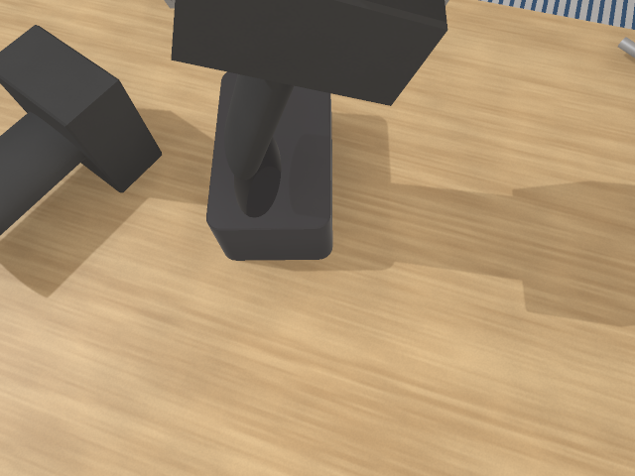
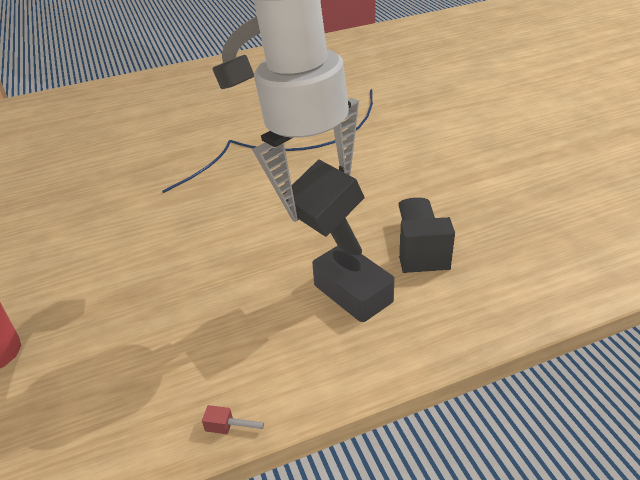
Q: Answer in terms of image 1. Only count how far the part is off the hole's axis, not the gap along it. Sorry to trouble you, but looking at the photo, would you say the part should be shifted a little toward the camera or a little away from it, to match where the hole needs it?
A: toward

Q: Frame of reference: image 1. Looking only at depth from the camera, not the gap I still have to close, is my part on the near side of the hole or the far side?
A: It's on the far side.

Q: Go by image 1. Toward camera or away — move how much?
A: 2.9 mm toward the camera.

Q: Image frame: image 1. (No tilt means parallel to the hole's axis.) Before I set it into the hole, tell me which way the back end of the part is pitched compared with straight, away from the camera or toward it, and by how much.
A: Toward the camera by 9°

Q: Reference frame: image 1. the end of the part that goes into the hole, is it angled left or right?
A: left

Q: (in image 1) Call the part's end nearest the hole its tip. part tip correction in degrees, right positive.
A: 19

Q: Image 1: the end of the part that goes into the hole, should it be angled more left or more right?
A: right
